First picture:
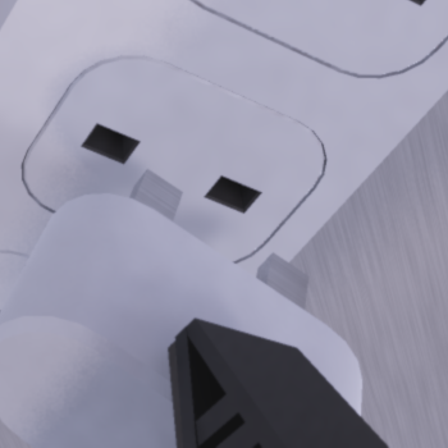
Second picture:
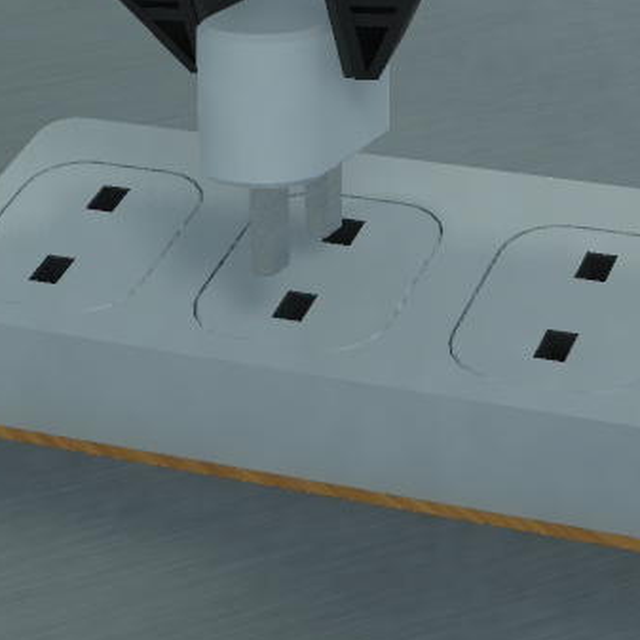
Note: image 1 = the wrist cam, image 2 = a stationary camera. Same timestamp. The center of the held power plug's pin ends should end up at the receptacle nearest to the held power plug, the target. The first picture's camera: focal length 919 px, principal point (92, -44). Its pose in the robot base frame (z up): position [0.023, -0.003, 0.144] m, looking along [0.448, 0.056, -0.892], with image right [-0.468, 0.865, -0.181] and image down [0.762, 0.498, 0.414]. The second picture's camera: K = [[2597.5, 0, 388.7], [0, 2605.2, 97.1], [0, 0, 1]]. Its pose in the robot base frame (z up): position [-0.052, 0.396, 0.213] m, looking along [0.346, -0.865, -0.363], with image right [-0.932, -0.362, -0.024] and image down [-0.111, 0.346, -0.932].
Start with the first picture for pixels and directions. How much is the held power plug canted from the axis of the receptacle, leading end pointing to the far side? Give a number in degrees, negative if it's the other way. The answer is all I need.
9.6

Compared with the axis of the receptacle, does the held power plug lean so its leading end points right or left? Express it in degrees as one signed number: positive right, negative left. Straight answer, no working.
15.2

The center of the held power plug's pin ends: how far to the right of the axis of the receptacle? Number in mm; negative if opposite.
6.3

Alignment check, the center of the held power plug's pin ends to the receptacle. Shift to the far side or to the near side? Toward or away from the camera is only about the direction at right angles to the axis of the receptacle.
Near side

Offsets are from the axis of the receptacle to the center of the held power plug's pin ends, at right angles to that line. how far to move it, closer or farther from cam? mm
closer, 4.3 mm

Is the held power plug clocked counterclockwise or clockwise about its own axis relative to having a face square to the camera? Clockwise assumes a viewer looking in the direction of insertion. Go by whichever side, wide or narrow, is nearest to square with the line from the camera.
Clockwise
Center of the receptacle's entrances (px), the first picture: (172, 169)
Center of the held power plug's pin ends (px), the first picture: (221, 228)
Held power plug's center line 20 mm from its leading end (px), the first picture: (194, 325)
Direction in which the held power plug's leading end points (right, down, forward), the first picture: [0.30, -0.37, 0.88]
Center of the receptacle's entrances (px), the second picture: (319, 268)
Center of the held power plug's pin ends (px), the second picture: (297, 251)
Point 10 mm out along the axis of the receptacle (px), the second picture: (313, 218)
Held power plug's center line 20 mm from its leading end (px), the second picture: (296, 133)
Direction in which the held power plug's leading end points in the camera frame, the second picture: [0.00, 0.97, 0.25]
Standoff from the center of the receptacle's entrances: 8.7 mm
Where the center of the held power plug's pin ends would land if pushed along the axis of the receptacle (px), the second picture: (303, 294)
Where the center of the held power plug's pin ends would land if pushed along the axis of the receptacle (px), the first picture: (215, 186)

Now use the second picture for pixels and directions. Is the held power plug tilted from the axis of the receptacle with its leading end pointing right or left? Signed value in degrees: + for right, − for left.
-6.7
